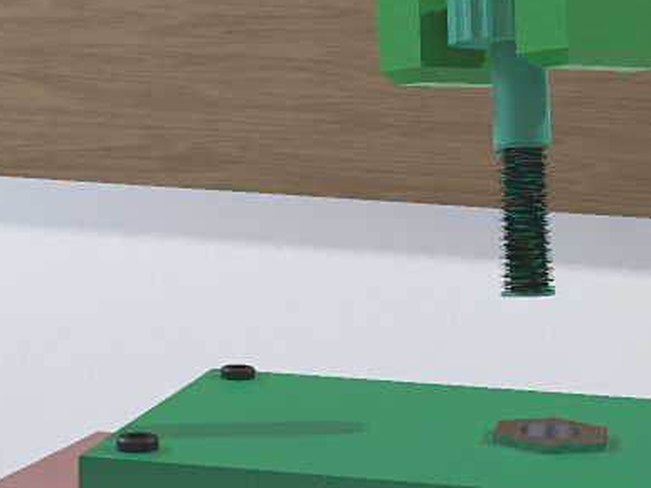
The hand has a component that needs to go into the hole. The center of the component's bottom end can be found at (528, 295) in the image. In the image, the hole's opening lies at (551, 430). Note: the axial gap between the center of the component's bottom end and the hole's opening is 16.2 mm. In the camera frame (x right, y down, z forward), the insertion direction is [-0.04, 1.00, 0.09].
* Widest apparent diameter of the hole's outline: 64 px
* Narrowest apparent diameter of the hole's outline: 14 px
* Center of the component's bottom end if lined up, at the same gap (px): (556, 308)
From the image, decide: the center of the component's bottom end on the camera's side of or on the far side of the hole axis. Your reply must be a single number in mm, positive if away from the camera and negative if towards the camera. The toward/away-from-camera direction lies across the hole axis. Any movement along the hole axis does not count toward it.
+10.4
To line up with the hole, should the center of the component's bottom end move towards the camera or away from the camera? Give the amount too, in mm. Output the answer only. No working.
Towards, 10.4 mm
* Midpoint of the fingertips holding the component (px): (526, 77)
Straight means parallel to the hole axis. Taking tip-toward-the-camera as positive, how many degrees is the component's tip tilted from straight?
5 degrees
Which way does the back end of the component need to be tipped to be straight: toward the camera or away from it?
The back end needs to be tipped toward the camera.
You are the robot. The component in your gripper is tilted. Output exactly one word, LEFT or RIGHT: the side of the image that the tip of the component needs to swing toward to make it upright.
LEFT
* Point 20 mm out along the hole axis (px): (558, 279)
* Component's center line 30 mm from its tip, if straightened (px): (538, 75)
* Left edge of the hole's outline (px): (518, 429)
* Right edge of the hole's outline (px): (583, 432)
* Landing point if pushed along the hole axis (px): (522, 412)
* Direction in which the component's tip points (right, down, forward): [0.04, 1.00, 0.00]
